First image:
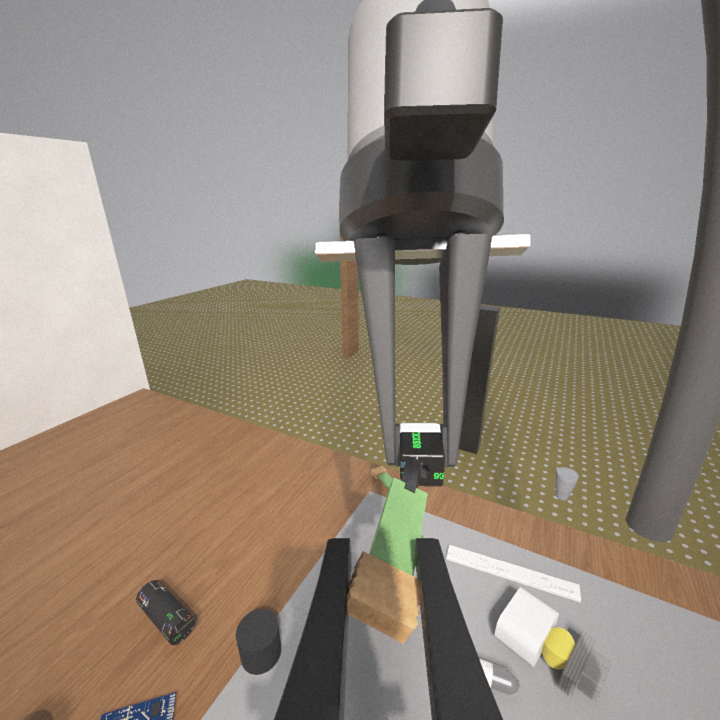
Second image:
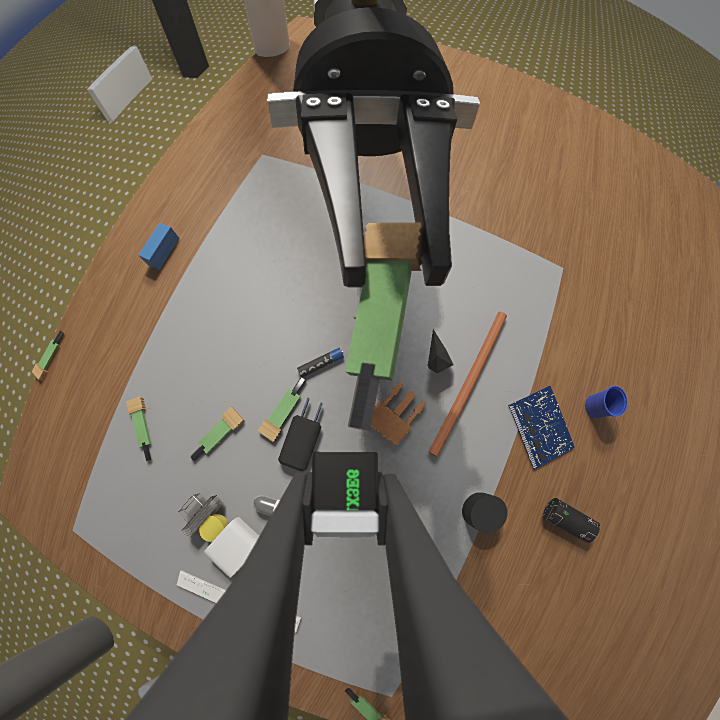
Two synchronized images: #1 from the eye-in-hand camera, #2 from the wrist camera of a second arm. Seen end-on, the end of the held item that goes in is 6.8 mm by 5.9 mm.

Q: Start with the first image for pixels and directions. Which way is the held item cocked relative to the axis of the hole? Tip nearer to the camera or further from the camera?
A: Further
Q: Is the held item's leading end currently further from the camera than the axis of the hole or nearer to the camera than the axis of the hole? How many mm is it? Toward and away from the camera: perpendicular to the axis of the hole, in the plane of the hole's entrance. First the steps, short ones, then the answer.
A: The first image: tip at [414, 464], hole at [422, 471]
The second image: tip at [358, 428], hole at [345, 453]
Let g be the gap along the axis, d the offset away from the first image's camera, and s the offset to the right in the first image
s ≈ -2.9 mm
In the first image it looks -3.0 mm out along the axis: 0.68 g + 0.73 d + 0.01 s = -3.0
In the second image it looks 7.0 mm out along the axis: 1.0 g - 0.06 d + 0.01 s = 7.0
Solving: g = 6.4 mm, d = -10.1 mm
So: 10.1 mm nearer
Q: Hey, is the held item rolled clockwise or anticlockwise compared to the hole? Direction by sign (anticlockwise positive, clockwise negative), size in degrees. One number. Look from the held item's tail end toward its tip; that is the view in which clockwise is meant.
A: -21
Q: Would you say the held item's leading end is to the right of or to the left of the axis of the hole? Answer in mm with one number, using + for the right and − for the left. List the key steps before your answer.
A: Tip at [414, 464], hole at [422, 471]
Gap along the axis ≈ 6.4 mm
Pushed straight in, it lands at [413, 453]
Its miss has a component of 7.0 px to the left
Scale that way ≈ 2.41 px/mm
Offset = 7.0 / 2.41 = 2.9 mm
So: -2.9
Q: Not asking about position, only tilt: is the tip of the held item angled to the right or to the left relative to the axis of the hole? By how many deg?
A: 10° right
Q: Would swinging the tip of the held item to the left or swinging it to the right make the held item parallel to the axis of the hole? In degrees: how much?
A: 10° left
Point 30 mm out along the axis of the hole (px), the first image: [427, 531]
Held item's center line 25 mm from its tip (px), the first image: [403, 508]
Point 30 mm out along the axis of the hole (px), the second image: [345, 357]
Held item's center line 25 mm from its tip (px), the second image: [375, 343]
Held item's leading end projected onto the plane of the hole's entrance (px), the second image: [358, 451]
